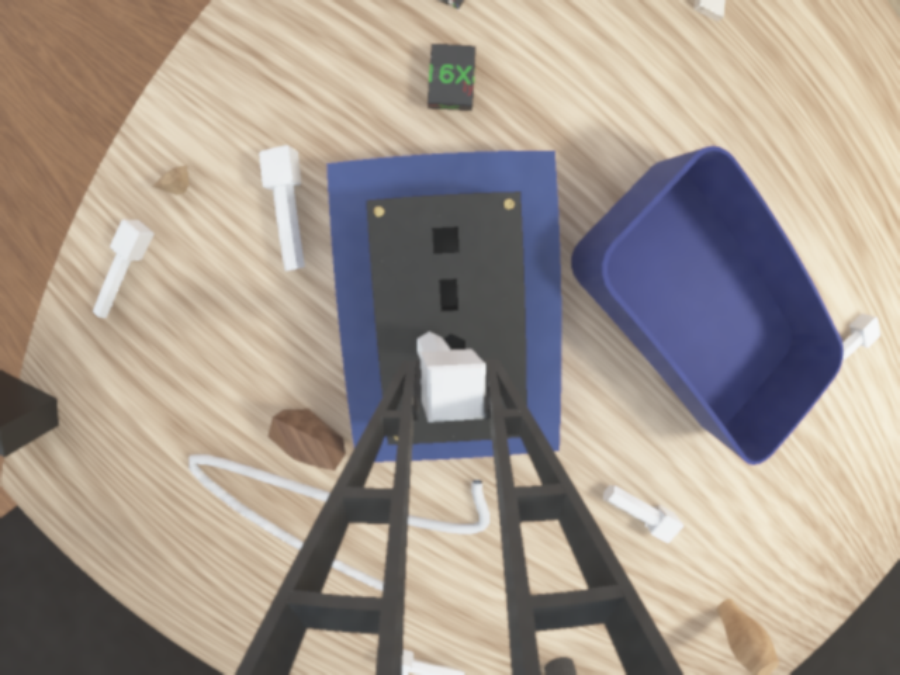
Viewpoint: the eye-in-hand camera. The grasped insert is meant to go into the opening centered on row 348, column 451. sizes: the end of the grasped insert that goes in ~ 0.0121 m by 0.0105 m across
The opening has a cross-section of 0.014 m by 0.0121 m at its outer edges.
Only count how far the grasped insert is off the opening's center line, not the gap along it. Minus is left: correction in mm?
10 mm
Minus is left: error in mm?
-10 mm
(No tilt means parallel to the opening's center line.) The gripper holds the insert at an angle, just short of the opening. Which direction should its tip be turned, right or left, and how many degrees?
Right, 8 degrees
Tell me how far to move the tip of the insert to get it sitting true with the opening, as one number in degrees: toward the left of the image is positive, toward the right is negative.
-8°
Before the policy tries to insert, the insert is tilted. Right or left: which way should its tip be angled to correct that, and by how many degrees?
Right, 8 degrees
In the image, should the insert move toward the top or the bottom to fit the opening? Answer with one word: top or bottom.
bottom
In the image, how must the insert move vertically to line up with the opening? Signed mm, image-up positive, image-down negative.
-3 mm
